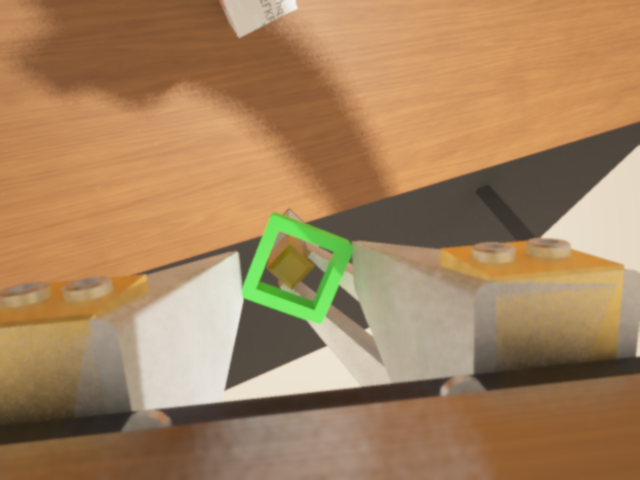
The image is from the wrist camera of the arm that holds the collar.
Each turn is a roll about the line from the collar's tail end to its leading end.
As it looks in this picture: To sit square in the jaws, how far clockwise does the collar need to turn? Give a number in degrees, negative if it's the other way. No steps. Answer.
-26
